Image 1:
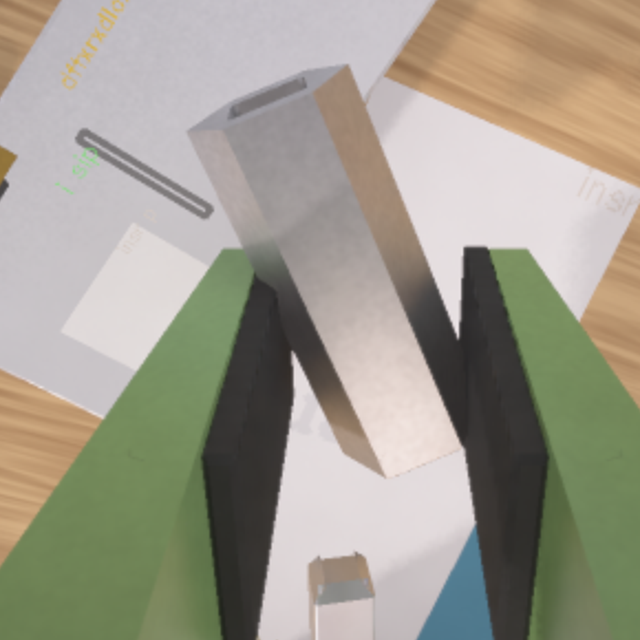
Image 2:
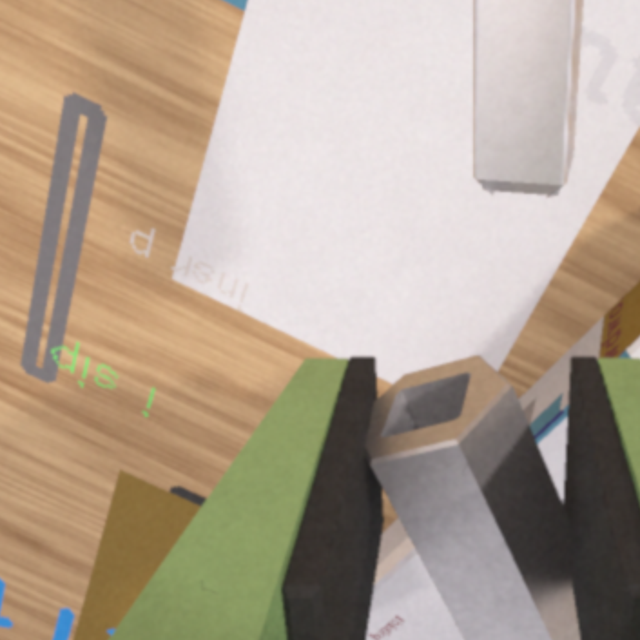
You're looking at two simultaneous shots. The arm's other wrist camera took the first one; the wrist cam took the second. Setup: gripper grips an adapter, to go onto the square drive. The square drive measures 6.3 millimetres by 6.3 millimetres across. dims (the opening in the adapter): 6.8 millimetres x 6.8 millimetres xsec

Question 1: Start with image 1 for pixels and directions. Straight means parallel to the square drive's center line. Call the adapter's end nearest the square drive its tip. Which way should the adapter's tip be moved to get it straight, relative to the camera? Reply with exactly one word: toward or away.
toward
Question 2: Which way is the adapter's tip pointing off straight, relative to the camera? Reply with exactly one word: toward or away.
away
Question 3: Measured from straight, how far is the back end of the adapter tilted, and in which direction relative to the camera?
5°, toward the camera
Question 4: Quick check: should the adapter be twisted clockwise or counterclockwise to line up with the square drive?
counterclockwise
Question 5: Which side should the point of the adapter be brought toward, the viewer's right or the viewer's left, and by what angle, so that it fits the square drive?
The viewer's left, 21°
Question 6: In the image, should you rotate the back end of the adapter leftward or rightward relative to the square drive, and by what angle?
Rightward, 21°
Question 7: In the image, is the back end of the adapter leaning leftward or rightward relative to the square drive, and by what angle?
Leftward, 21°
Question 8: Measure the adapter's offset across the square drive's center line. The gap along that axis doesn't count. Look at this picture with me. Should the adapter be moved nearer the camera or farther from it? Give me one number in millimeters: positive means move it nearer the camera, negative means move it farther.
-2 mm
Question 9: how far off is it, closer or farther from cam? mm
closer, 2 mm
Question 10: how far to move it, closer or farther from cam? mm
farther, 2 mm
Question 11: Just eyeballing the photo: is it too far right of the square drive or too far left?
It's too far right.
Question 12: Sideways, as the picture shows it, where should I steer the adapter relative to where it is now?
Further left
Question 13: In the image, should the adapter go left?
Yes
